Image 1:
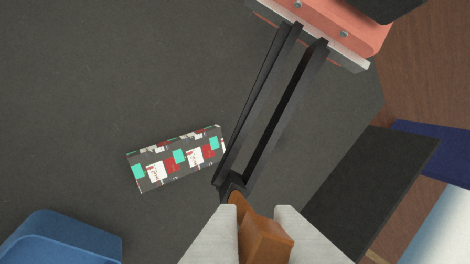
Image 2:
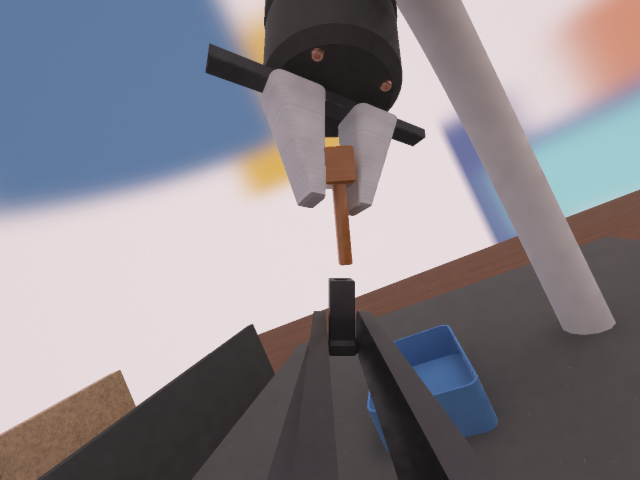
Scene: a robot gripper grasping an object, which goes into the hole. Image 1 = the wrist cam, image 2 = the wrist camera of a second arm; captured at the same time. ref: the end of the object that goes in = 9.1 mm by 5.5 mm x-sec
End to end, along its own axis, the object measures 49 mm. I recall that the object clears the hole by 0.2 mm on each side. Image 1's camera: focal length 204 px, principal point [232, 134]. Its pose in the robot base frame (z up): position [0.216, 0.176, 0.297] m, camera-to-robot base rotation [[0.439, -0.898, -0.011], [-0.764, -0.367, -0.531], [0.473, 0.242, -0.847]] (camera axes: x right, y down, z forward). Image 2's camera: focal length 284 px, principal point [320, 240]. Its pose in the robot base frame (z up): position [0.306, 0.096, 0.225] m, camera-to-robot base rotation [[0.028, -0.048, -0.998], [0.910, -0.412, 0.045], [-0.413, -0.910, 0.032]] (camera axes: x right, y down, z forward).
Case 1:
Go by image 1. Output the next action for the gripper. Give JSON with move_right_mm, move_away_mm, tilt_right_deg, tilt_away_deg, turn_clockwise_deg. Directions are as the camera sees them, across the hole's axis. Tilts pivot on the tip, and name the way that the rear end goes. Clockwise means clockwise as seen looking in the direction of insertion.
{"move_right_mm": 0.1, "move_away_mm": 2.5, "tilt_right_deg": -6, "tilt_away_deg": -1, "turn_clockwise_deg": 4}
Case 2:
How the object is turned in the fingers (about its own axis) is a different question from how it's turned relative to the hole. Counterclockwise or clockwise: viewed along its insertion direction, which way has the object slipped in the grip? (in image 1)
It has slipped clockwise in the grip.
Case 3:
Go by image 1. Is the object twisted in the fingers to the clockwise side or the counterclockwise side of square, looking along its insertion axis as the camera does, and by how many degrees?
the clockwise side, 23 degrees
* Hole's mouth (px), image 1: [234, 197]
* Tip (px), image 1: [234, 198]
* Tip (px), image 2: [345, 264]
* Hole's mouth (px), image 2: [340, 279]
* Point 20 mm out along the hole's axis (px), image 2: [340, 233]
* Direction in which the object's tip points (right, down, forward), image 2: [0.09, 1.00, 0.01]
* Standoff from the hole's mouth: 6.6 mm
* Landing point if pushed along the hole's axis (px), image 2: [345, 279]
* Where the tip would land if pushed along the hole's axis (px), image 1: [232, 193]
